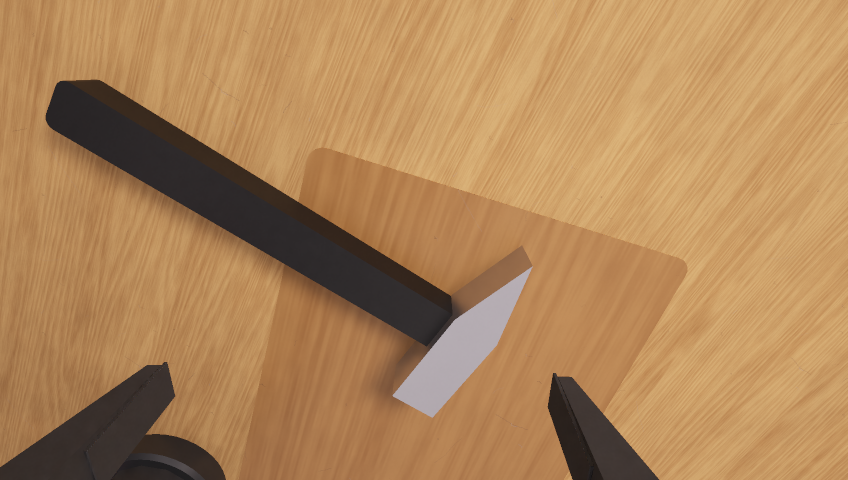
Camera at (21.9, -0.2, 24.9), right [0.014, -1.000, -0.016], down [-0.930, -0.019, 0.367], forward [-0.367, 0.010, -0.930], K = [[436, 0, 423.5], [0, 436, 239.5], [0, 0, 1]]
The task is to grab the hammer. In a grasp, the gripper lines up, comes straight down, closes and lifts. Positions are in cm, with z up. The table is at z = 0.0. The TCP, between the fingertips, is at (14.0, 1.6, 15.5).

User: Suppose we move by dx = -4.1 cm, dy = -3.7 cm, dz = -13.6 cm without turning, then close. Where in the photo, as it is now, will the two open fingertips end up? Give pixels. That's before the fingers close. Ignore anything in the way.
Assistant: (374, 284) and (546, 289)

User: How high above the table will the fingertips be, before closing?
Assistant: 1.9 cm

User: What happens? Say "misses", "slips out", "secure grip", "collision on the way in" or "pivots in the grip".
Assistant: collision on the way in

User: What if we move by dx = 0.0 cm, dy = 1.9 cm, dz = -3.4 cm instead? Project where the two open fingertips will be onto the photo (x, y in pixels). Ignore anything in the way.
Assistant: (173, 312) and (470, 320)

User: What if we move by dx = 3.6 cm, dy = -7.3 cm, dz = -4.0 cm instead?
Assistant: (442, 211) and (759, 220)

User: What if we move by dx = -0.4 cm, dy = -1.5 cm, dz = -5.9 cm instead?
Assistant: (293, 289) and (549, 296)
